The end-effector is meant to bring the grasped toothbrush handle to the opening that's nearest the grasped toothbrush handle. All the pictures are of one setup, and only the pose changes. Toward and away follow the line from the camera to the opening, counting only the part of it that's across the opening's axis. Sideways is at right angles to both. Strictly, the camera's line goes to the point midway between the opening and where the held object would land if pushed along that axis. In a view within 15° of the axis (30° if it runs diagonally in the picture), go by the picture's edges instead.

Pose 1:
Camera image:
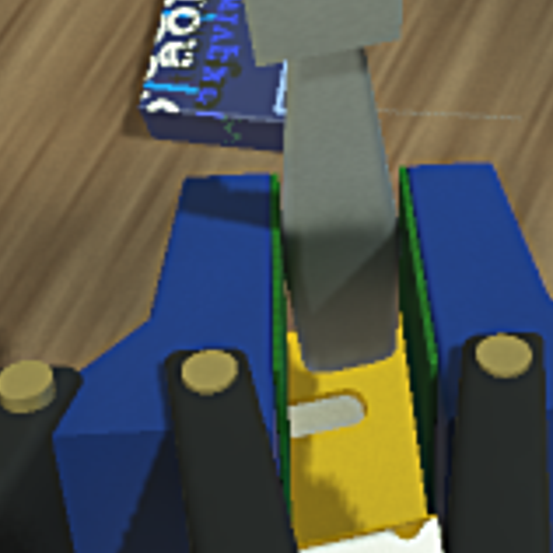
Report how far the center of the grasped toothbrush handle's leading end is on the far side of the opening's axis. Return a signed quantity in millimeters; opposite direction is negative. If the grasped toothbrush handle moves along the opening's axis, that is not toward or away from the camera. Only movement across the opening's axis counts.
1
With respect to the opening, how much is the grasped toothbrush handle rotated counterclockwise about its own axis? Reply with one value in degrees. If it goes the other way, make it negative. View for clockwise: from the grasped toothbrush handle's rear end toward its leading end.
-2
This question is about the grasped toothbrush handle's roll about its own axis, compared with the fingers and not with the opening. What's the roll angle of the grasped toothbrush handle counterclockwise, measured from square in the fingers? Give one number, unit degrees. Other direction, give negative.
8
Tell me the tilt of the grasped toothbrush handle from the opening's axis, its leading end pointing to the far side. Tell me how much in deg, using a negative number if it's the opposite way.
5
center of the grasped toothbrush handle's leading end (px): (350,358)
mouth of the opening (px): (321,412)
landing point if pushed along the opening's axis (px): (332,409)
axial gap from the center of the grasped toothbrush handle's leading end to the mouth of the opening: 24 mm

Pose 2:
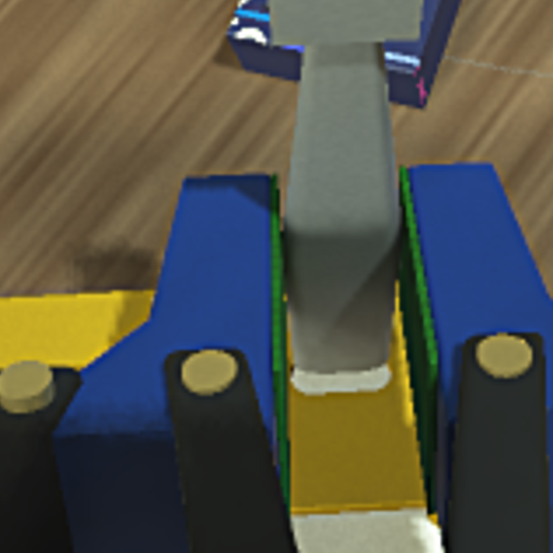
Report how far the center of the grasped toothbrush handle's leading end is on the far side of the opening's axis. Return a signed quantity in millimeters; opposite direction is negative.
0
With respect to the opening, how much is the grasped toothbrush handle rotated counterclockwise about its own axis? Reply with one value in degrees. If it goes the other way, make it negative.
0
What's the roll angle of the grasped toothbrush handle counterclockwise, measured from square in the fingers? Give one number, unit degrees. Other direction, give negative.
0
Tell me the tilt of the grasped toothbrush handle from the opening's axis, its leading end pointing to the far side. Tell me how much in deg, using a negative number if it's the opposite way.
0
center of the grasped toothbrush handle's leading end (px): (340,363)
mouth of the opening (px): (340,371)
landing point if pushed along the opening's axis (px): (340,371)
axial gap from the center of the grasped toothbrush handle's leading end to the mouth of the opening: 4 mm

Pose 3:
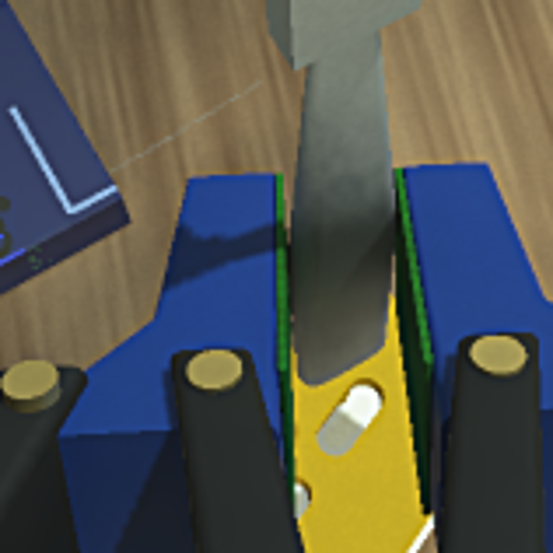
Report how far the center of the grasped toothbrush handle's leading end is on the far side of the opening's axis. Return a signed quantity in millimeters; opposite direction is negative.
-3
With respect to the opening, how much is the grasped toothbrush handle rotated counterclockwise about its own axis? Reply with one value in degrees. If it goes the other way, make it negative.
-24
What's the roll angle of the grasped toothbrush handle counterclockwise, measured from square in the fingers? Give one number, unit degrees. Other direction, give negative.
27
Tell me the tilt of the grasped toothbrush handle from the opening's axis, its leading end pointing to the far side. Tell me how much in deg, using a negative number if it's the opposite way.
7
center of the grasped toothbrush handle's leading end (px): (341,363)
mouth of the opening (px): (350,416)
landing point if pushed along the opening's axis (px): (318,426)
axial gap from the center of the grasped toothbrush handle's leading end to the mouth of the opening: 25 mm

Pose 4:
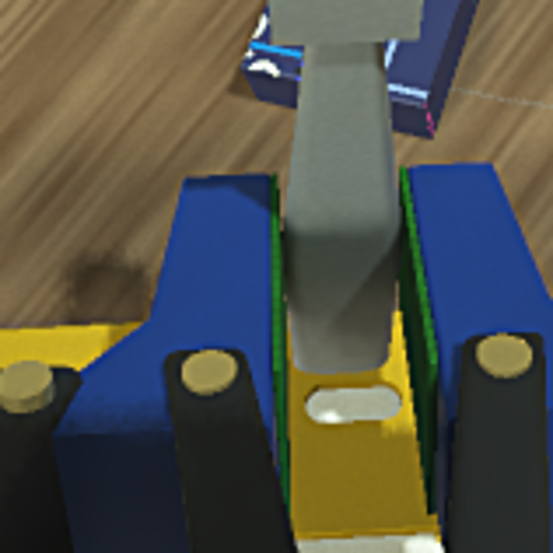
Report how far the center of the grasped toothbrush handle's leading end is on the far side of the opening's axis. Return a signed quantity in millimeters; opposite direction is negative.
1
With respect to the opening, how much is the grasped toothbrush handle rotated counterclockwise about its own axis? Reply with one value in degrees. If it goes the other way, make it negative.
0
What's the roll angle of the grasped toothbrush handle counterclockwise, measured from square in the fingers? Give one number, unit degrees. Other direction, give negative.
0
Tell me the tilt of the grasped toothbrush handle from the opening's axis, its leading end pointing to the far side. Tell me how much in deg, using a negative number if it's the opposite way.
0
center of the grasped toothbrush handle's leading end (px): (340,363)
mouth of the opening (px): (353,401)
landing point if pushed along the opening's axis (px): (340,390)
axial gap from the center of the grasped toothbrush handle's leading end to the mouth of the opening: 13 mm

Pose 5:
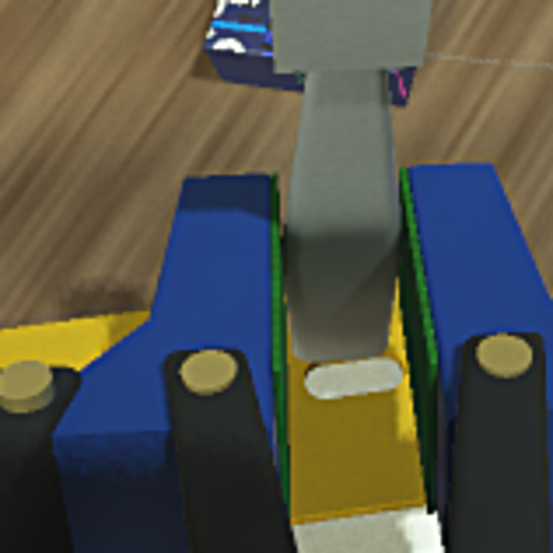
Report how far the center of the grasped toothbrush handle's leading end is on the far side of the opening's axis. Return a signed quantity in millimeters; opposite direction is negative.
2
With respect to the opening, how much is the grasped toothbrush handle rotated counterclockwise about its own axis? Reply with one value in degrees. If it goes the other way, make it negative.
-5
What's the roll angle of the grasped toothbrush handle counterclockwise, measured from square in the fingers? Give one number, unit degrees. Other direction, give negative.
0
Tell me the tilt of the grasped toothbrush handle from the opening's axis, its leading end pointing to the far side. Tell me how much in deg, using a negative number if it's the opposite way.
3
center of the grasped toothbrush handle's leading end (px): (339,350)
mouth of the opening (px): (354,374)
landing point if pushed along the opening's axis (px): (339,361)
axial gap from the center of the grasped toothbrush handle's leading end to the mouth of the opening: 5 mm

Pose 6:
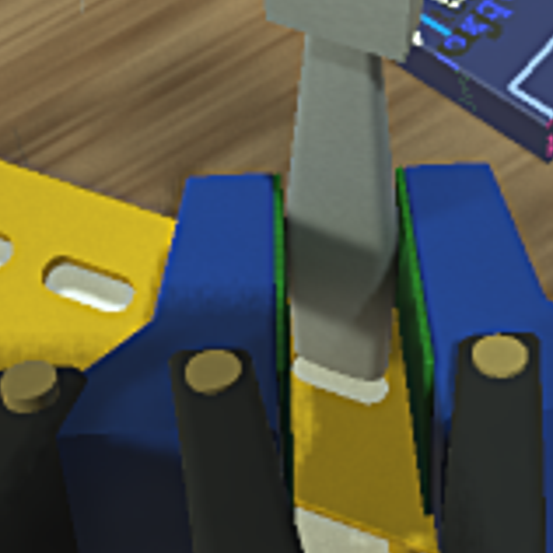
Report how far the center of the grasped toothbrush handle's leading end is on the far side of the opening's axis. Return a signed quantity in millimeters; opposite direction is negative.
0
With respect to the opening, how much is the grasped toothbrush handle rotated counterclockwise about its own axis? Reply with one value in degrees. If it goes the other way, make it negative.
0
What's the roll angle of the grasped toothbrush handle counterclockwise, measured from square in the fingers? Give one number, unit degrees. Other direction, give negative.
-23
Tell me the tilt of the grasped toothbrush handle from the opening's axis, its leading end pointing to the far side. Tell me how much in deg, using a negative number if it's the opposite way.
0
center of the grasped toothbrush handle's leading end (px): (340,363)
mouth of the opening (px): (340,373)
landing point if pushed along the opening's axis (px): (340,373)
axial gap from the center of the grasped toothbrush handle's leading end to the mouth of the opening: 4 mm

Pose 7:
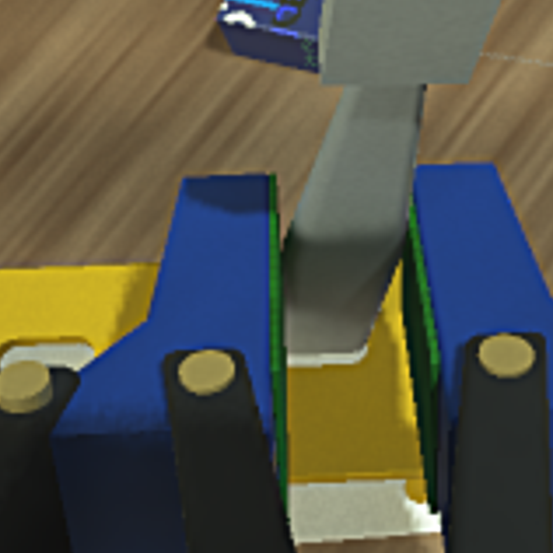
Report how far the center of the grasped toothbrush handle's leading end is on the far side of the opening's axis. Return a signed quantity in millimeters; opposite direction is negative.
-2
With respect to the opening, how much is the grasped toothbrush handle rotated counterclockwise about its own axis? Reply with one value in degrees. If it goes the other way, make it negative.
1
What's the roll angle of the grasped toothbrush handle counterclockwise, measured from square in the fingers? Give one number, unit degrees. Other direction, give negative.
0
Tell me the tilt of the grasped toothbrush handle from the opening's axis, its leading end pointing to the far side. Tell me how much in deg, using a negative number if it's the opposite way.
4
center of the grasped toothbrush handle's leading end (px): (318,344)
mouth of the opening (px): (318,345)
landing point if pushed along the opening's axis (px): (318,356)
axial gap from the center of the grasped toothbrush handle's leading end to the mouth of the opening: 5 mm
